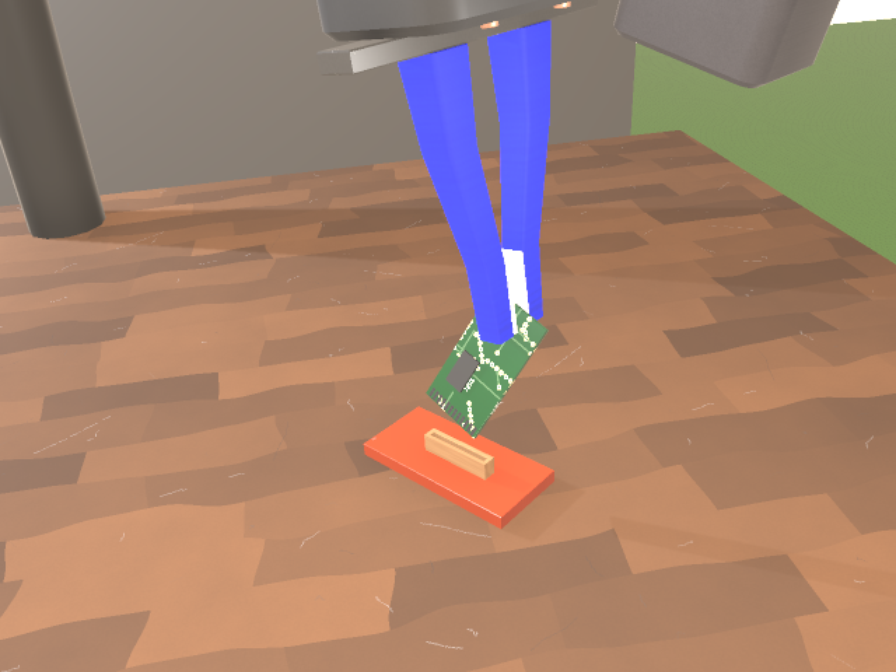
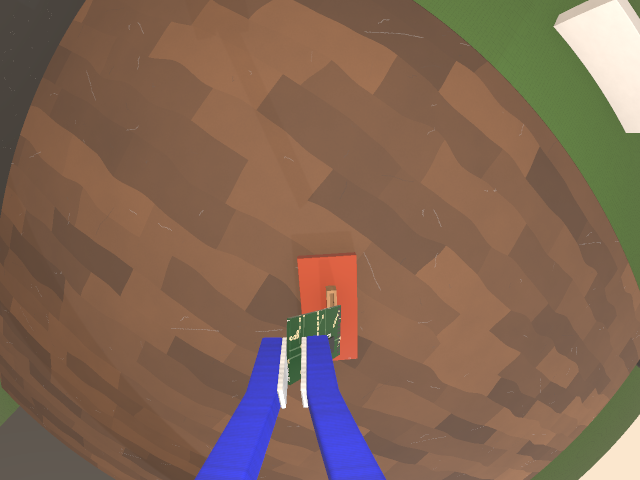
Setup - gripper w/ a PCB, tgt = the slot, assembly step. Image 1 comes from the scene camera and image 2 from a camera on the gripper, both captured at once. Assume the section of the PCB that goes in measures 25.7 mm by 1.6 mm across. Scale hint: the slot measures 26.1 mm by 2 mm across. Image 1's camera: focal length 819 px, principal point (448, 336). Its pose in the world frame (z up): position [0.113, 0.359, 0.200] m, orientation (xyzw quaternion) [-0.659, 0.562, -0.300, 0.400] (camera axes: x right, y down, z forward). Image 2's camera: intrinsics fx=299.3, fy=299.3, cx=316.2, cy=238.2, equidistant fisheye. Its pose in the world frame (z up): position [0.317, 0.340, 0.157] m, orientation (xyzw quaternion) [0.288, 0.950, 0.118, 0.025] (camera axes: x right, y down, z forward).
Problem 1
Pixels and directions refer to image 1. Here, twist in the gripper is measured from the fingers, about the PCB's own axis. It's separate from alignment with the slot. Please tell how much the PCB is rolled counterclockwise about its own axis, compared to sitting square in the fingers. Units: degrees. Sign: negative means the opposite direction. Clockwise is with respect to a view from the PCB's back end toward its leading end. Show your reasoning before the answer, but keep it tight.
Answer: Across its leading end, its midline runs from (426, 393) to (474, 438)
Square in the fingers, that would run from (425, 393) to (476, 438)
So it's rolled about 5° clockwise
So: -5
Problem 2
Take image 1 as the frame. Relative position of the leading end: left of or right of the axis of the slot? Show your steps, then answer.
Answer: Leading end at (450, 415), slot at (458, 445)
Gap along the axis ≈ 14.7 mm
Pushed straight in, it lands at (452, 448)
Its miss has a component of 6.0 px left
Scale that way ≈ 2.7 px/mm
Offset = 6.0 / 2.7 = 2.2 mm
So: left
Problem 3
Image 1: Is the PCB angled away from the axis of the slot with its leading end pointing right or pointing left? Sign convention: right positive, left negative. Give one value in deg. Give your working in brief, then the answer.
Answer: Leading end at (450, 415)
30 mm back along its center line: (493, 349)
If it were straight, that would be at (445, 344)
The difference has a component of 47.6 px right
At about 2.89 px/mm, that's 47.6 / 2.89 = 16.5 mm
Its back end leans asin(16.5 / 30) = 33° that way, so its leading end points left
So: -33
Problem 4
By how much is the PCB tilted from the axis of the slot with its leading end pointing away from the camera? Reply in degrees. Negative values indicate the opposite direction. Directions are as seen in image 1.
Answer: -7
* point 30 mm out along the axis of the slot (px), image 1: (454, 378)
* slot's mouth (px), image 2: (332, 315)
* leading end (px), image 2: (339, 330)
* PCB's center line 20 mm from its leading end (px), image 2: (321, 338)
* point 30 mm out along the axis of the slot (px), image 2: (336, 346)
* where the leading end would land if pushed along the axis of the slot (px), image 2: (336, 316)
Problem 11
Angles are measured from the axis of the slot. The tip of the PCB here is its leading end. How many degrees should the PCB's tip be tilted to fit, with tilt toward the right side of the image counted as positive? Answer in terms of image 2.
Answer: -24°
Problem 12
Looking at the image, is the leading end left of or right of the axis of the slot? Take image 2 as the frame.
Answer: right
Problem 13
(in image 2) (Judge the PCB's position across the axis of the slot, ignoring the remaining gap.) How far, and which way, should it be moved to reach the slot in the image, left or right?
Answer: 2.2 mm left
